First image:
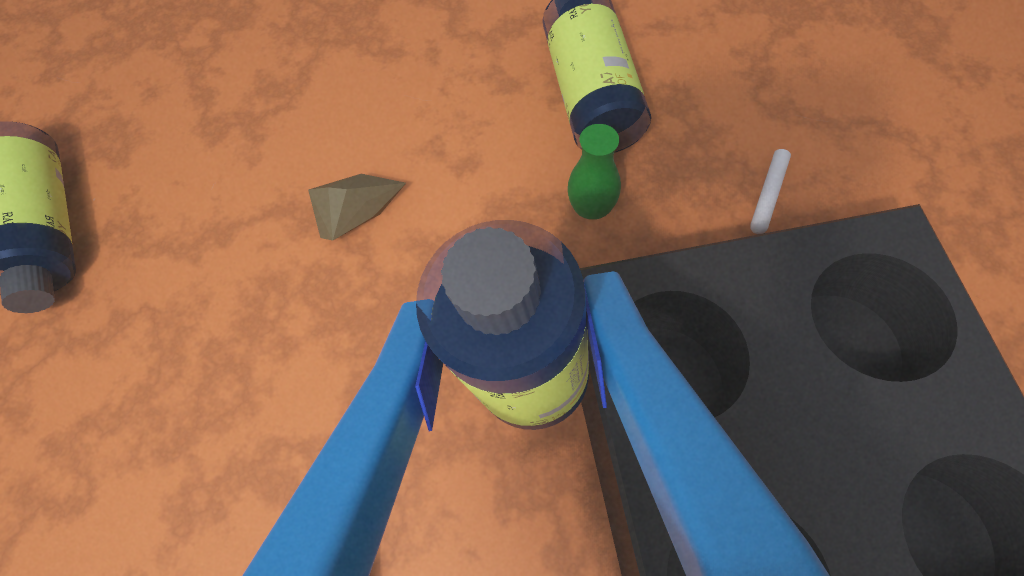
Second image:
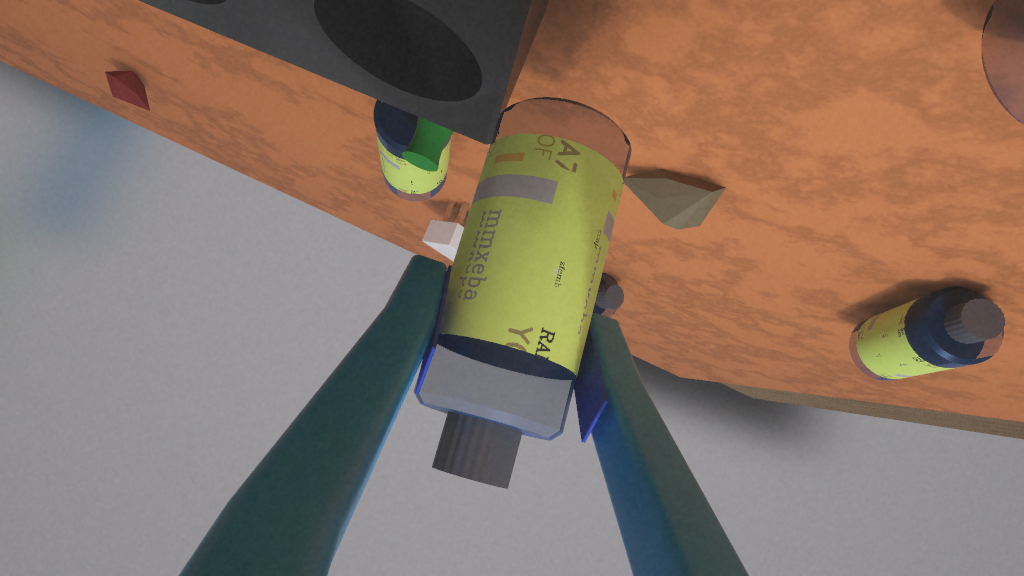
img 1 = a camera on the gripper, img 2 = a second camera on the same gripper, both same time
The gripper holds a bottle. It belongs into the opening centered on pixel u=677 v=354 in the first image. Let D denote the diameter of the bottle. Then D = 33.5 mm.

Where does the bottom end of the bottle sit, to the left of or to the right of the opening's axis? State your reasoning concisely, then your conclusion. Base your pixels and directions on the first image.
Leading end at [532, 373], opening at [677, 354]
Gap along the axis ≈ 2.6 mm
Pushed straight in, it lands at [533, 376]
Its miss has a component of 135.0 px to the left
Scale that way ≈ 3.34 px/mm
Offset = 135.0 / 3.34 = 40.4 mm
Answer: Left
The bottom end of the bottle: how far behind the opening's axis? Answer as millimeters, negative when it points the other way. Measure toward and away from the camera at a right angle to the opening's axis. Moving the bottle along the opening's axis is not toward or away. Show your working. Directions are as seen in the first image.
The first image: leading end at [532, 373], opening at [677, 354]
The second image: leading end at [565, 133], opening at [399, 48]
Let g be the gap along the axis, d the offset away from the first image's camera, and s the offset to the right in the first image
s ≈ -40.4 mm
In the first image it looks -26.1 mm out along the axis: 0.37 g + 0.89 d + 0.25 s = -26.1
In the second image it looks -1.7 mm out along the axis: 0.89 g + 0.43 d - 0.1 s = -1.7
Solving: g = 2.8 mm, d = -19.1 mm
Answer: -19.1
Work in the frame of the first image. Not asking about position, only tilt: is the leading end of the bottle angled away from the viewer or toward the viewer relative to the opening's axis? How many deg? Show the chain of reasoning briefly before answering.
Leading end at [532, 373]
50 mm back along its center line: [512, 326]
If it were straight, that would be at [526, 309]
The difference has a component of 19.9 px toward the viewer
At about 4.13 px/mm, that's 19.9 / 4.13 = 4.8 mm
Its rear end leans asin(4.8 / 50) = 6° that way, so its leading end points away from the viewer
Answer: Away, 6 degrees
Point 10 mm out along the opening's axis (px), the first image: [684, 343]
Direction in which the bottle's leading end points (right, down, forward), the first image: [0.12, 0.34, 0.93]
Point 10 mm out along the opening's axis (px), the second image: [383, 84]
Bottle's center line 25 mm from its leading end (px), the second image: [540, 225]
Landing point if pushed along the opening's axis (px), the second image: [569, 124]
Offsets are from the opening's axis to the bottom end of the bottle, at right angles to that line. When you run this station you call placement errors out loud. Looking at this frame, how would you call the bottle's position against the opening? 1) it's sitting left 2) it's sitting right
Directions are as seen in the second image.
2
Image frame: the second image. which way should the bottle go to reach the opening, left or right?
left
